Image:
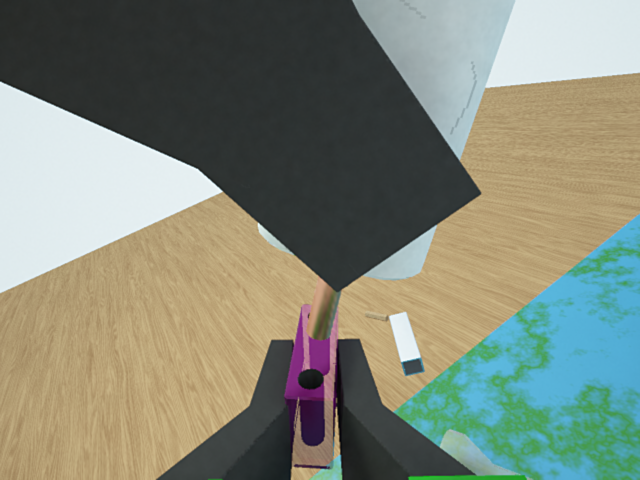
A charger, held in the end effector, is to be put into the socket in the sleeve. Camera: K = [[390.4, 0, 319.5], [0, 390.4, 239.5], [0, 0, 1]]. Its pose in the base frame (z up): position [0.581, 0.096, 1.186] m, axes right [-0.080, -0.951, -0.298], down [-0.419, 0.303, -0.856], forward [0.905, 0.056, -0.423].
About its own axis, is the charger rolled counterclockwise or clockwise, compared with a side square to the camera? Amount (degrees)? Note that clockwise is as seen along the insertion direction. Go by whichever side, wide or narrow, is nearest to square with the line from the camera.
clockwise, 5 degrees
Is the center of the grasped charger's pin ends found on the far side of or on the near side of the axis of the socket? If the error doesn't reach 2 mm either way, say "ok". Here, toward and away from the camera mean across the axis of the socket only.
near side
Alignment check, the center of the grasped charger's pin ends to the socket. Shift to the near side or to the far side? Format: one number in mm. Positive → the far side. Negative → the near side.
3
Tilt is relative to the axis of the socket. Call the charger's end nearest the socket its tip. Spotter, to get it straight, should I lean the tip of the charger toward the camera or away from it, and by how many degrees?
Away from the camera, 4°
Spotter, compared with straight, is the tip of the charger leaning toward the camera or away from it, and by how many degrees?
Toward the camera, 4°
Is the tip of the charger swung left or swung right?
It's swung left.
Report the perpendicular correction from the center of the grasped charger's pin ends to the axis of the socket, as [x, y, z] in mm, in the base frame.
[3.1, 2.7, 1.0]
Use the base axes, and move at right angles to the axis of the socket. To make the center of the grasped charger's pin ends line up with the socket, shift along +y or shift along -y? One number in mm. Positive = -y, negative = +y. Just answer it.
-3
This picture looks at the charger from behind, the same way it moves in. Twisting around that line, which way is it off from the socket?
Clockwise.
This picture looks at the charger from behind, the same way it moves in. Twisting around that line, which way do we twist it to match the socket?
Counterclockwise.
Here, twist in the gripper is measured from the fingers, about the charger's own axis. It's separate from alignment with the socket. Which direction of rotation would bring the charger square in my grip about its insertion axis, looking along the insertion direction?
Counterclockwise
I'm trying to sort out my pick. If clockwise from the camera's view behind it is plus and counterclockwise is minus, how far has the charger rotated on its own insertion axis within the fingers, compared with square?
16°
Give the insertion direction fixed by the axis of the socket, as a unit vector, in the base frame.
[0.07, 0.28, -0.96]
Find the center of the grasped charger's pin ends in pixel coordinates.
(329, 306)
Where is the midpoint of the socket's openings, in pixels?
(315, 344)
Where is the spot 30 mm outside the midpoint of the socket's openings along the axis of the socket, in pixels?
(311, 222)
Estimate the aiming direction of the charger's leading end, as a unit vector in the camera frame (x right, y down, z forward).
[-0.19, 0.89, 0.41]
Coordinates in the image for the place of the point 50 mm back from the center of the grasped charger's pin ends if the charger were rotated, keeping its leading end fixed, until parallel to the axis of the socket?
(327, 13)
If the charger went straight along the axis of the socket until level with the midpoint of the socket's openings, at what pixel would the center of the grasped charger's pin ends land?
(329, 354)
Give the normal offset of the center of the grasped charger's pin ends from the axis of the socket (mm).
4 mm
